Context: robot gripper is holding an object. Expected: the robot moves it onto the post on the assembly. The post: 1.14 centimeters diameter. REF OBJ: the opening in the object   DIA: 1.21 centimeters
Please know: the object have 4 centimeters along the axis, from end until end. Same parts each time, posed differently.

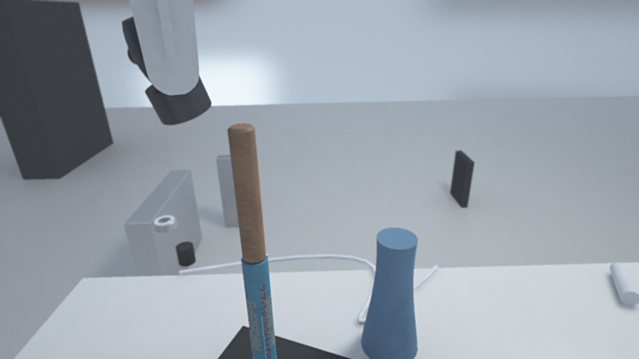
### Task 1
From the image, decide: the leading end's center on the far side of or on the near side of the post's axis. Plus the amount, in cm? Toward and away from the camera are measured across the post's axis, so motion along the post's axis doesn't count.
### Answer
1.07 cm to the far side
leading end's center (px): [187, 112]
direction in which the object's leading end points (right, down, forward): [0.26, 0.79, 0.56]
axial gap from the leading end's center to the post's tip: 0.53 cm

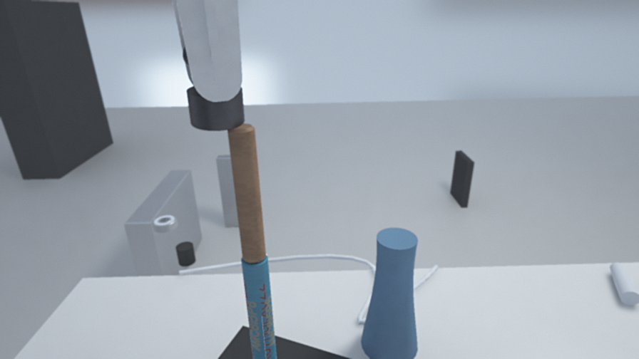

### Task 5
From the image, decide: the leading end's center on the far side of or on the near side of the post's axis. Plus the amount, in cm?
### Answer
0.58 cm to the far side
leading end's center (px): [218, 121]
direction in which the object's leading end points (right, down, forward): [-0.03, 0.88, 0.47]
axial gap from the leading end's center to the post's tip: 0.11 cm

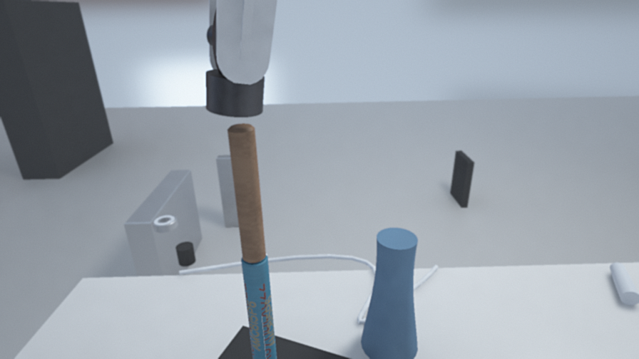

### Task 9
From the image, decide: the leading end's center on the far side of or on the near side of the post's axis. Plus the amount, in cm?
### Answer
0.36 cm to the near side
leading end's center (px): [234, 109]
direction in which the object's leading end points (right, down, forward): [-0.12, 0.91, 0.41]
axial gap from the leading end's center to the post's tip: 0.79 cm

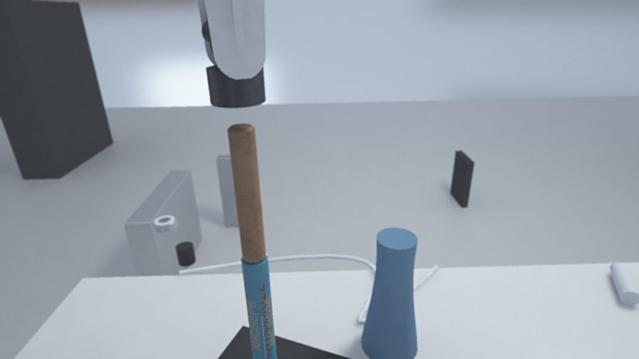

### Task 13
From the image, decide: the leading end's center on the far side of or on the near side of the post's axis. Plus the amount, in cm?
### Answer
0.01 cm to the far side
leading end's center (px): [238, 102]
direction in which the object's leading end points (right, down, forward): [0.02, 0.91, 0.41]
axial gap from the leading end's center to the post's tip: 1.02 cm

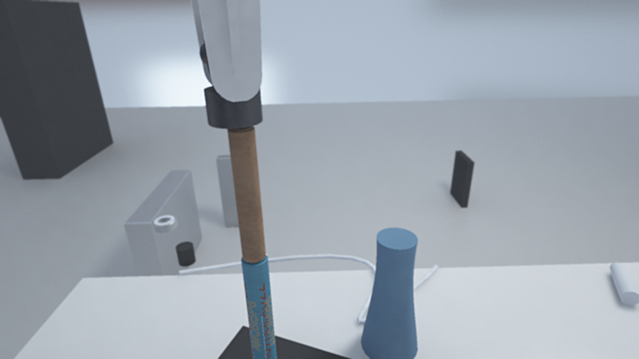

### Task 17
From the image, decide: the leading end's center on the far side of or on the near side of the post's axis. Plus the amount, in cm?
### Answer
0.02 cm to the near side
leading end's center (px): [235, 121]
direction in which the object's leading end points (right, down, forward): [0.02, 0.92, 0.40]
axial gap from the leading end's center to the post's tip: 0.21 cm

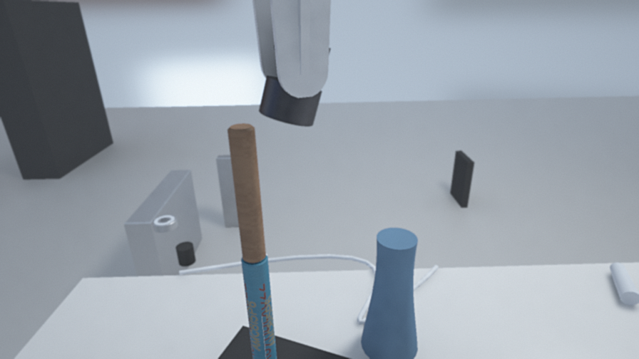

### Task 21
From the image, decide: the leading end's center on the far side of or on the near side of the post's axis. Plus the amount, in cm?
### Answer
0.86 cm to the near side
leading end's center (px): [286, 118]
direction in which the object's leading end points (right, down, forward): [-0.26, 0.92, 0.30]
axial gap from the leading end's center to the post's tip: 0.46 cm
